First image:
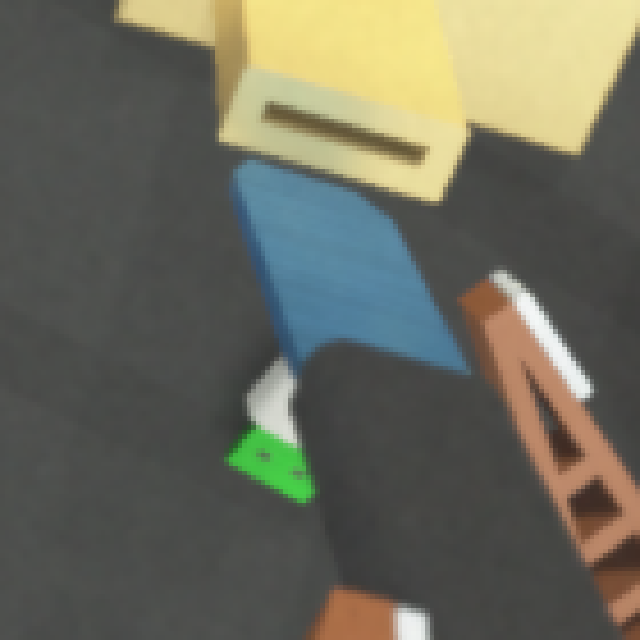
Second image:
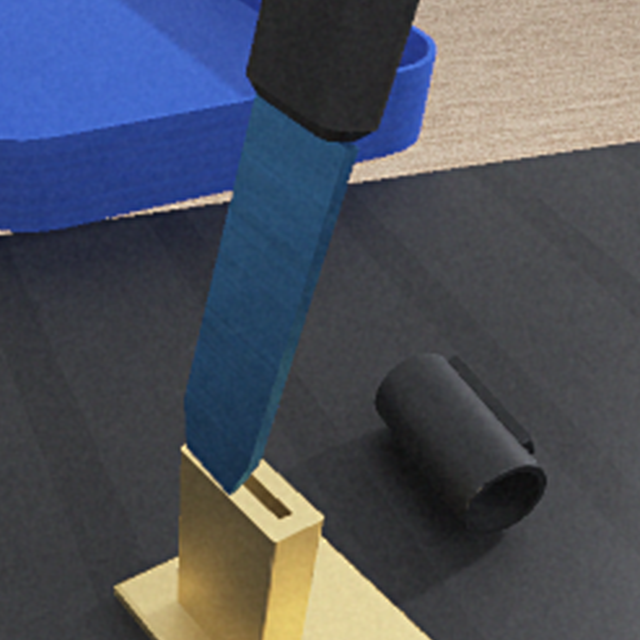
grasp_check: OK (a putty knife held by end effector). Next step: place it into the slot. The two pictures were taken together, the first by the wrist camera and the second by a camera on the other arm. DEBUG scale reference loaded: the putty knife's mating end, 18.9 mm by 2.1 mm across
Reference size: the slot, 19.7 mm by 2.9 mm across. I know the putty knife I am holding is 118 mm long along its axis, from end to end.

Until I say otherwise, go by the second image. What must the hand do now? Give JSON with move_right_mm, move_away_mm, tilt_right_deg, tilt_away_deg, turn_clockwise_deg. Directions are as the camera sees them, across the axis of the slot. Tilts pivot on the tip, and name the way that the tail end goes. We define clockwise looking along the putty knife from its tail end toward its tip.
{"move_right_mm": 6.7, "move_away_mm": 0.9, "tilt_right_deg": -10, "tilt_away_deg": -5, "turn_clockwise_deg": -2}
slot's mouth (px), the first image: [344, 134]
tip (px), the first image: [299, 179]
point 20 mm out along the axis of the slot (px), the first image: [358, 226]
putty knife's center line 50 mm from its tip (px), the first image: [380, 369]
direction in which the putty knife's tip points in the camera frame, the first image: [-0.07, -0.44, 0.90]
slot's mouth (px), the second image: [250, 482]
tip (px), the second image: [209, 470]
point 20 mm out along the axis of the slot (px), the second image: [259, 382]
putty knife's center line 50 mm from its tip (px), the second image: [293, 164]
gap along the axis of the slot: 0.26 cm
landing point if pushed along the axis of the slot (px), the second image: [209, 482]
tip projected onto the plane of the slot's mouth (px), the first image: [298, 168]
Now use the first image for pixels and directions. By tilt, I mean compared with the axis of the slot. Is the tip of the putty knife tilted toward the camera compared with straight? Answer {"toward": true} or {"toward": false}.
{"toward": false}
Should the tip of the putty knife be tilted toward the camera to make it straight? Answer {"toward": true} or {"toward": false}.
{"toward": true}
